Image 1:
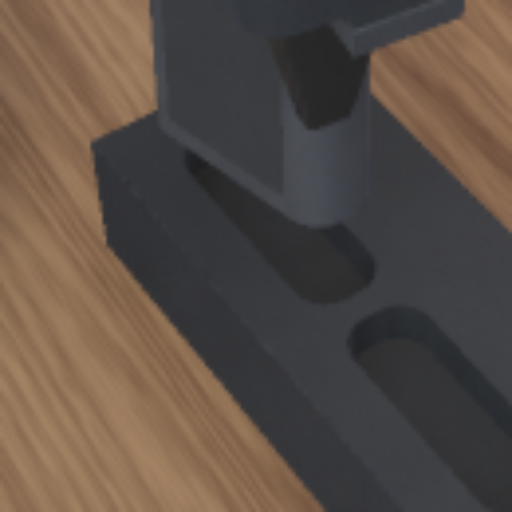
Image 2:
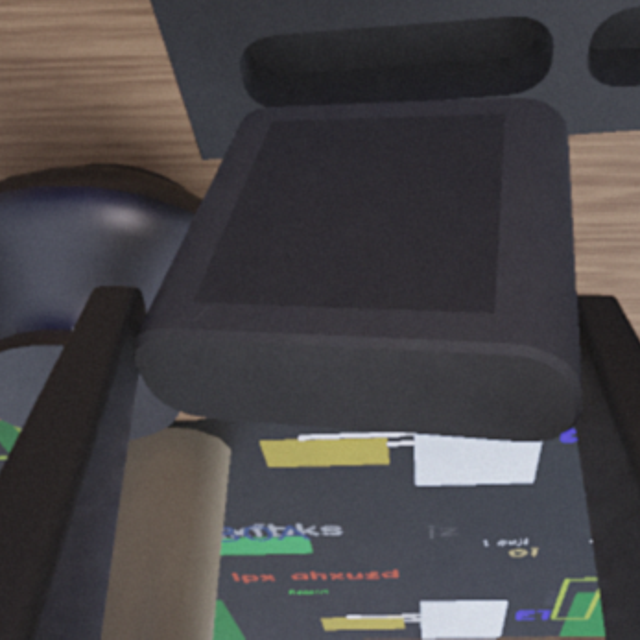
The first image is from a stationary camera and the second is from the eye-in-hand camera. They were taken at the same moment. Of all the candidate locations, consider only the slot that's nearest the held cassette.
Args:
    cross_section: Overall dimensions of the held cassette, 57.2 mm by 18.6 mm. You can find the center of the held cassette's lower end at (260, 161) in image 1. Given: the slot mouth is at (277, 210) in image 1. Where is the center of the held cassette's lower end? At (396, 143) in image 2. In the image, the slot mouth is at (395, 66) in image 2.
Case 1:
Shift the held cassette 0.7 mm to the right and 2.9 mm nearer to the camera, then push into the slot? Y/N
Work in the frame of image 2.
No. Tilt the held cassette's tail end 11° to the right and 8° further from the camera, pivoting on its leading end. Roll it 6° clockwise, as seen from its tail end. Then make that move, and guide it straight in.
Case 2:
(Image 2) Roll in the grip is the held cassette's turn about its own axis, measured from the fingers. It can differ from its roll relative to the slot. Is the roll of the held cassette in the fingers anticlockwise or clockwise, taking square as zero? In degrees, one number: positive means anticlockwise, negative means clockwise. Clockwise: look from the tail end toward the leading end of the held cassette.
13
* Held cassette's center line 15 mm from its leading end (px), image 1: (258, 100)
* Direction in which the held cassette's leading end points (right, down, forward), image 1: [0.01, 0.77, 0.64]
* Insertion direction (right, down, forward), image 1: [0.02, 0.60, 0.80]
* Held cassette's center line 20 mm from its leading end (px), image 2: (378, 225)
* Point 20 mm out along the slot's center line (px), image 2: (401, 145)
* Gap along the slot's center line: 16.8 mm
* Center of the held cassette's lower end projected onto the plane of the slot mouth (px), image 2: (392, 78)
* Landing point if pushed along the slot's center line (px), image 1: (264, 214)
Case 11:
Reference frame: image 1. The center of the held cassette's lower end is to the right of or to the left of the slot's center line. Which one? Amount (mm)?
2.9 mm left
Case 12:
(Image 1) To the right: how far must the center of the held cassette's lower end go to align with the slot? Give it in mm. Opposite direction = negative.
2.9
